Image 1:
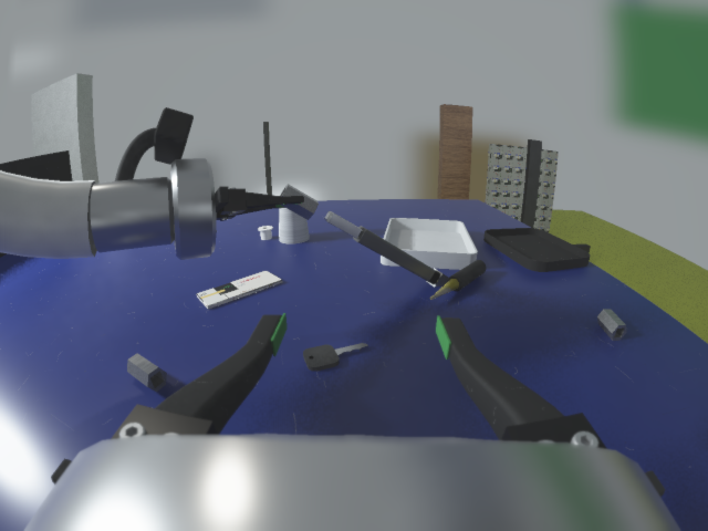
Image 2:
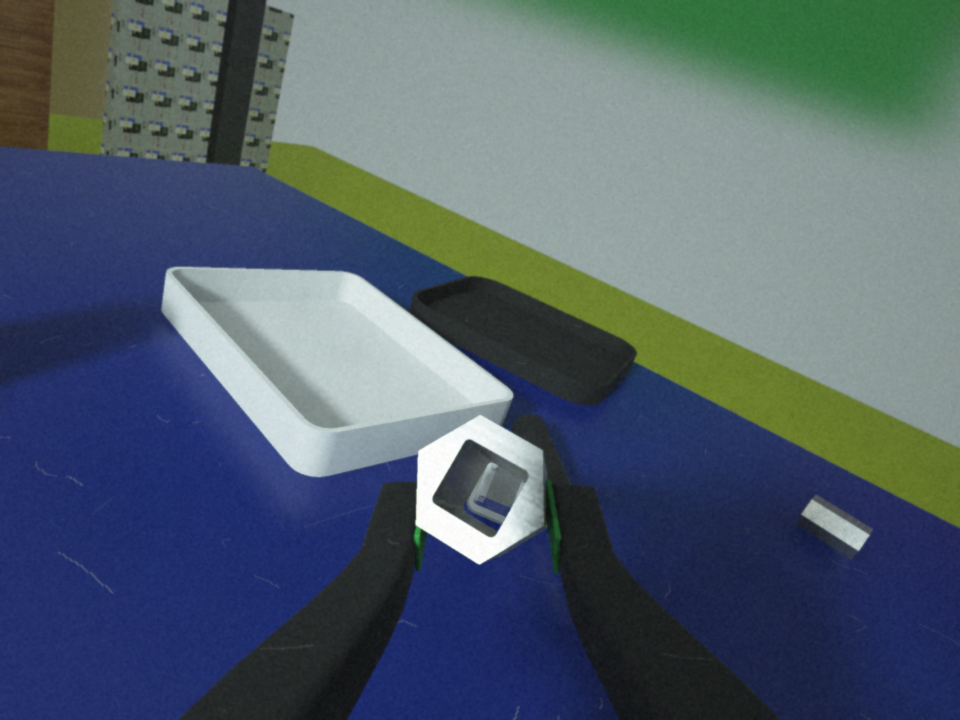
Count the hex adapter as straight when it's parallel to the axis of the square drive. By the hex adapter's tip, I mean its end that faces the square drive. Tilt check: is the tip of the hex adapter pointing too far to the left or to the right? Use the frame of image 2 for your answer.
right
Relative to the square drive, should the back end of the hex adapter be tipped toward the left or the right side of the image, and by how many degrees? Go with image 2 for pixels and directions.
Toward the right side, 6 degrees
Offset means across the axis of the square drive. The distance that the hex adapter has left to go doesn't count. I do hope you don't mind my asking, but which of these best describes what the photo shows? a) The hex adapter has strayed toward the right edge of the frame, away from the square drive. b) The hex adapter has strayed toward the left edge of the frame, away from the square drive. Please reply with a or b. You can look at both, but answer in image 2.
b
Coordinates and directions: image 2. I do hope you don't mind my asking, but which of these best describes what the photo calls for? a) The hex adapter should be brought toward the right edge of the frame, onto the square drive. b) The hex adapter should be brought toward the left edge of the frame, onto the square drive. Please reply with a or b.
a
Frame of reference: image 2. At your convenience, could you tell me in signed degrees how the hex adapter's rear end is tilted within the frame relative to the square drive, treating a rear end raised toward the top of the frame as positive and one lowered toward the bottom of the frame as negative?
+3°
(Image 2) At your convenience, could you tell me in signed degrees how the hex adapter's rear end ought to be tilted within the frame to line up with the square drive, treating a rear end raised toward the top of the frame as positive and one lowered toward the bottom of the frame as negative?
-3°
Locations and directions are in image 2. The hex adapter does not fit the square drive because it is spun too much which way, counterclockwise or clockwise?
clockwise
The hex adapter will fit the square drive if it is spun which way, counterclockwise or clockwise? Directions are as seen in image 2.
counterclockwise
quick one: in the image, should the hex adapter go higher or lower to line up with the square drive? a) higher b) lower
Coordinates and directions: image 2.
a
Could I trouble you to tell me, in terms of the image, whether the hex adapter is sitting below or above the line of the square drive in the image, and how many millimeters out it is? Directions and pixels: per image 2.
Below, 2.0 mm
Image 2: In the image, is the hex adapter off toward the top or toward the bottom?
Bottom
